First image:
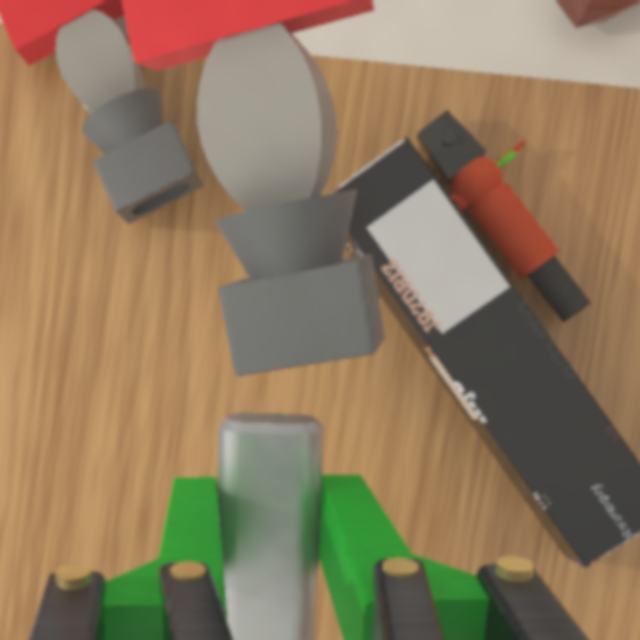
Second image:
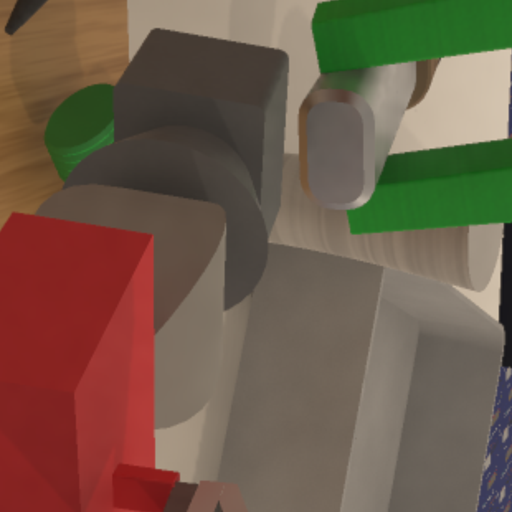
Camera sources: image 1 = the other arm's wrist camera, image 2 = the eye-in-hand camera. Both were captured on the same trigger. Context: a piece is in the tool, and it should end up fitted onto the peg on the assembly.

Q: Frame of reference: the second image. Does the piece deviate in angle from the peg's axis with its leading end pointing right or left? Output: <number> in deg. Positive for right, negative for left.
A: +1
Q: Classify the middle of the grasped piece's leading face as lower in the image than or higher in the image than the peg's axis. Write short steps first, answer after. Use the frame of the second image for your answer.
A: Leading end at [217, 123], peg at [335, 153]
Gap along the axis ≈ 8.1 mm
Pushed straight on, it lands at [231, 106]
Its miss has a component of 47.0 px up in the image
Scale that way ≈ 7.02 px/mm
Offset = 47.0 / 7.02 = 6.7 mm
Answer: Higher
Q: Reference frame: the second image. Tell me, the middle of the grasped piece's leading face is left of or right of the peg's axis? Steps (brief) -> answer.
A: Leading end at [217, 123], peg at [335, 153]
Gap along the axis ≈ 8.1 mm
Pushed straight on, it lands at [231, 106]
Its miss has a component of 99.5 px left
Scale that way ≈ 7.2 px/mm
Offset = 99.5 / 7.2 = 13.8 mm
Answer: Left
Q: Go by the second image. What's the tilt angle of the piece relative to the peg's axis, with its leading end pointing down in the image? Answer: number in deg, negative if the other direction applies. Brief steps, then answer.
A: Leading end at [217, 123]
50 mm back along its center line: [103, 357]
If it were straight, that would be at [96, 268]
The difference has a component of 94.9 px down in the image
At about 9.22 px/mm, that's 94.9 / 9.22 = 10.3 mm
Its rear end leans asin(10.3 / 50) = 12° that way, so its leading end points up in the image
Answer: -12
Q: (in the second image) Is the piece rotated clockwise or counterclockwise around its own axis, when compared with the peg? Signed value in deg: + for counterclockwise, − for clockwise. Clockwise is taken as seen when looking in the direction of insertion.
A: -7
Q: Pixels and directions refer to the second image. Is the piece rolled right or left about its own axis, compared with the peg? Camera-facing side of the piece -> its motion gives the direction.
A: Right
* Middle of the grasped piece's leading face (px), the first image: [311, 357]
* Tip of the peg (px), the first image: [270, 418]
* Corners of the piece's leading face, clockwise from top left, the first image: [233, 377], [255, 360], [386, 338], [376, 354]
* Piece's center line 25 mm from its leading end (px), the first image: [286, 215]
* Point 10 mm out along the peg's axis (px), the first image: [272, 358]
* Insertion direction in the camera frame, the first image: [0.00, 0.96, 0.27]
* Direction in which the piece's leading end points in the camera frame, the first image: [0.20, 0.95, 0.22]
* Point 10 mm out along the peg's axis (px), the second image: [323, 176]
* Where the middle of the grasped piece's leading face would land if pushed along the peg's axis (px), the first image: [310, 402]
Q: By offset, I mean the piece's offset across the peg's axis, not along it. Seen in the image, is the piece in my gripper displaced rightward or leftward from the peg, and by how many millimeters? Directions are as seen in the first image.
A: Rightward, 6.7 mm
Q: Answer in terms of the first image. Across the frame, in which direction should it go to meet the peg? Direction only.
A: left
